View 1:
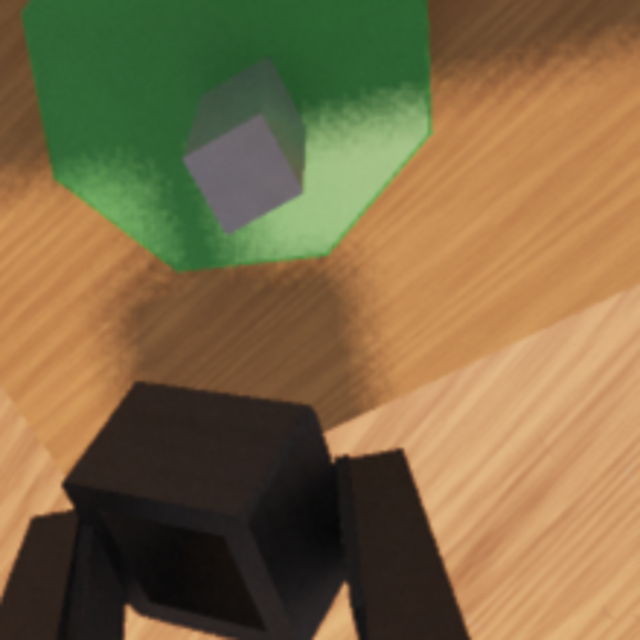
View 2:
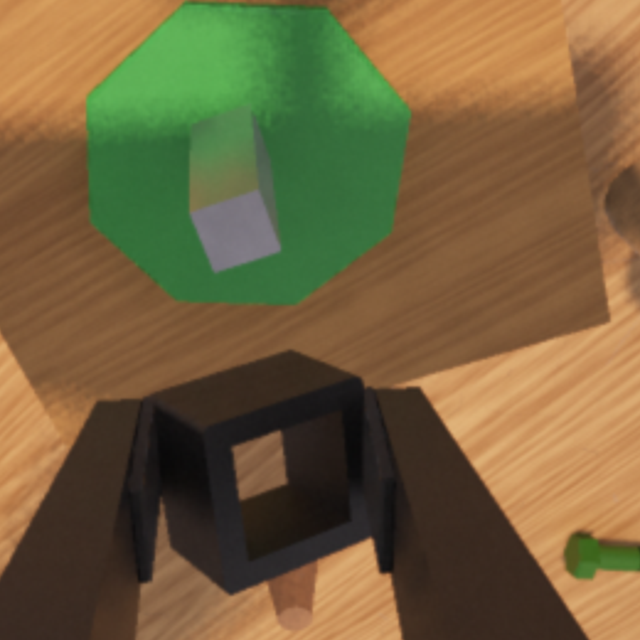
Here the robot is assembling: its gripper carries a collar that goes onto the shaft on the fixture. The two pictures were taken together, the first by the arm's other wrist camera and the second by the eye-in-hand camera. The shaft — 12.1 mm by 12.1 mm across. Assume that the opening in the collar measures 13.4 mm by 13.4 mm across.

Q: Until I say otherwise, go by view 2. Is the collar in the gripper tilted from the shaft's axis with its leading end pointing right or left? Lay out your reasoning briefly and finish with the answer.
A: Leading end at (232, 449)
10 mm back along its center line: (278, 476)
If it were straight, that would be at (234, 507)
The difference has a component of 45.3 px right
At about 9.25 px/mm, that's 45.3 / 9.25 = 4.9 mm
Its tail end leans asin(4.9 / 10) = 29° that way, so its leading end points left
Answer: left
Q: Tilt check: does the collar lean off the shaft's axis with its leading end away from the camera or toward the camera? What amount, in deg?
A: away, 18°
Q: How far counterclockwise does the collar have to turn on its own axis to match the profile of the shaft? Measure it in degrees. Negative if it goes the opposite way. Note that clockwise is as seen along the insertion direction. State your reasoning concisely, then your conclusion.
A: Across its leading end, its midline runs from (221, 369) to (242, 524)
Matched to the shaft, that would run from (200, 380) to (262, 513)
So it's rolled about 17° clockwise
Answer: 17
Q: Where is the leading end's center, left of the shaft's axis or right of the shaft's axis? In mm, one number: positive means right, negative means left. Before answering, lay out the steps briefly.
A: Leading end at (232, 449), shaft at (235, 232)
Gap along the axis ≈ 67.4 mm
Pushed straight on, it lands at (221, 186)
Its miss has a component of 11.8 px left
Scale that way ≈ 6.06 px/mm
Offset = 11.8 / 6.06 = 1.9 mm
Answer: -1.9
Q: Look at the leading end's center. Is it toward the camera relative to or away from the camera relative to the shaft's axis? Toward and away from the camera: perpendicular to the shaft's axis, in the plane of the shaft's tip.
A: toward
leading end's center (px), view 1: (251, 465)
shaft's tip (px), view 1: (243, 176)
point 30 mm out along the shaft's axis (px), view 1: (231, 251)
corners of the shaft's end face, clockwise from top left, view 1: (182, 158), (261, 113), (304, 193), (226, 235)
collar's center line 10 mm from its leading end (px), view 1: (200, 544)
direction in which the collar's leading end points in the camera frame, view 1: [0.47, -0.75, 0.46]
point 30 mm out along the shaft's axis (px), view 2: (241, 331)
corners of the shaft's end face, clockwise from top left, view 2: (189, 212), (258, 189), (281, 251), (214, 272)
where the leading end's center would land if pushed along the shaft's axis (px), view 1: (270, 233)
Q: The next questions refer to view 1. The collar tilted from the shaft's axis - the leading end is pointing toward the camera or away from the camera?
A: toward
